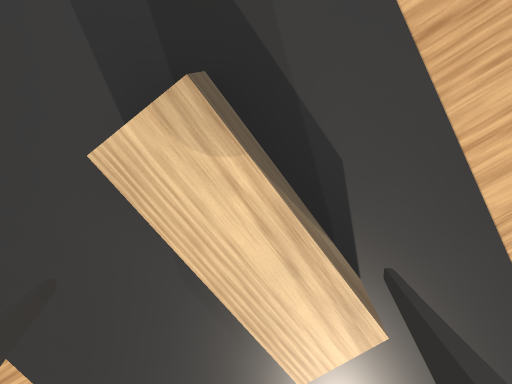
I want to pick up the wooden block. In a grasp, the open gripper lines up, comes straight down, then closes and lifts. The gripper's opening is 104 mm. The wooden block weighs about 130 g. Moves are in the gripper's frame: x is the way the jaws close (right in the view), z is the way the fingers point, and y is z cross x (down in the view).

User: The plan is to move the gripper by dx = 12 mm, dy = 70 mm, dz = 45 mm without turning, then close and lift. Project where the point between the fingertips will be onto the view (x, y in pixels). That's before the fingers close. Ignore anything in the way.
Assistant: (260, 348)

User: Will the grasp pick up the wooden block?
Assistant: No.
